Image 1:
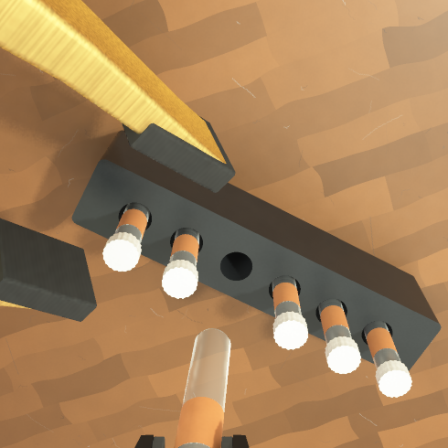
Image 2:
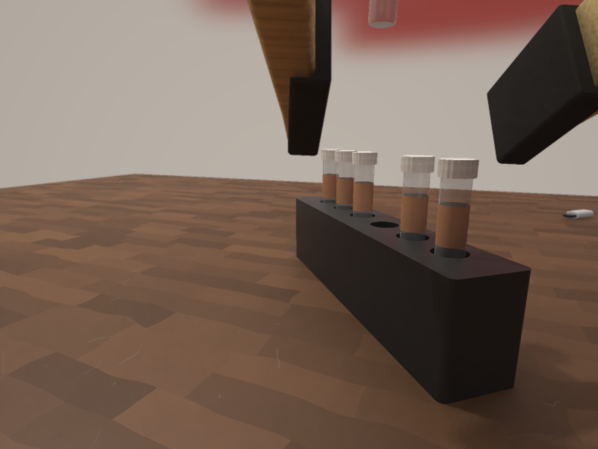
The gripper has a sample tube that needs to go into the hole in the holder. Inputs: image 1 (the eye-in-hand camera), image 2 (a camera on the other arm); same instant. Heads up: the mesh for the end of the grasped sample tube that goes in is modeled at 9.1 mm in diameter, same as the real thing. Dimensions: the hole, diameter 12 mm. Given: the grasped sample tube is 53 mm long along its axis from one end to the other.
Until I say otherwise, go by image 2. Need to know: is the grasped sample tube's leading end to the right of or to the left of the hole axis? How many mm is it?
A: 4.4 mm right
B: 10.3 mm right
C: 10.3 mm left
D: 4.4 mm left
D
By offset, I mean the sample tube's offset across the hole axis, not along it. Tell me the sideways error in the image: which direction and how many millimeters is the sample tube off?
Left, 4.4 mm
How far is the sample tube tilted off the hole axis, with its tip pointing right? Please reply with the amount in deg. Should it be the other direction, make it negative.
-2
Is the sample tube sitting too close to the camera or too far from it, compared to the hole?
Too close
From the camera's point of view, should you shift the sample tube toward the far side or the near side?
The far side
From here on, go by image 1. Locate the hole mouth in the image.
(236, 266)
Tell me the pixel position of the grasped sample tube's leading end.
(212, 342)
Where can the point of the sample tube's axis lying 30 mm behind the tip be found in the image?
(200, 428)
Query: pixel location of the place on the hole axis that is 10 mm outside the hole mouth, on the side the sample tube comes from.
(236, 279)
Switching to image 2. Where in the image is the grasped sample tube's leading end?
(381, 24)
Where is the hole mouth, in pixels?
(384, 224)
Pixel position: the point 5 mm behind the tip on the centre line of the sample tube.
(383, 8)
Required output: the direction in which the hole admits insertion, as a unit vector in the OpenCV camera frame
[0.00, 0.97, 0.23]
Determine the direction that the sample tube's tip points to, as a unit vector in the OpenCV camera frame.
[-0.03, 0.97, 0.26]
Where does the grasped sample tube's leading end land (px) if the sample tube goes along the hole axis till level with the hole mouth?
(372, 234)
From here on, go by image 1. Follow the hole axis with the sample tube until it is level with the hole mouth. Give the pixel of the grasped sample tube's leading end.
(220, 223)
